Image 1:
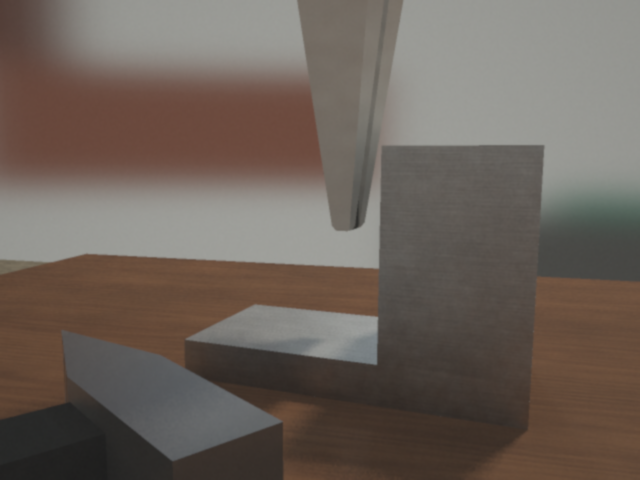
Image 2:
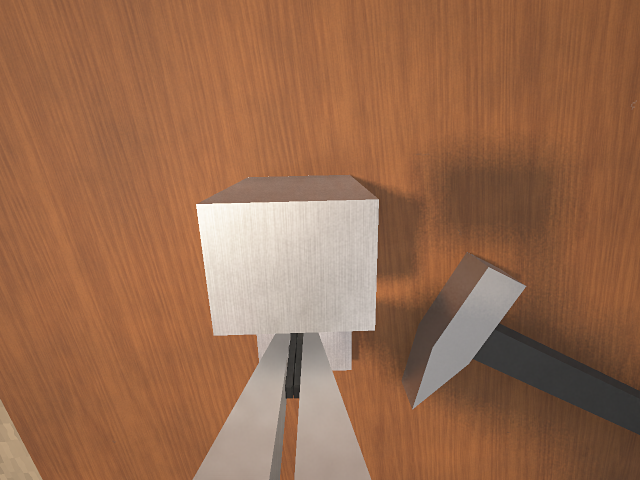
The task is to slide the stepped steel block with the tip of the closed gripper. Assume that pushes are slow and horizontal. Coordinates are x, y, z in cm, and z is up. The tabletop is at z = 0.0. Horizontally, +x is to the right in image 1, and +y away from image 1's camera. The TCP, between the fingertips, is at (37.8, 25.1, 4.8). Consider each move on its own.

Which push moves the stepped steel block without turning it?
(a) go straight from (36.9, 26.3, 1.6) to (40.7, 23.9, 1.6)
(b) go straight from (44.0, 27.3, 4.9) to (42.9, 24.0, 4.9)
(a)
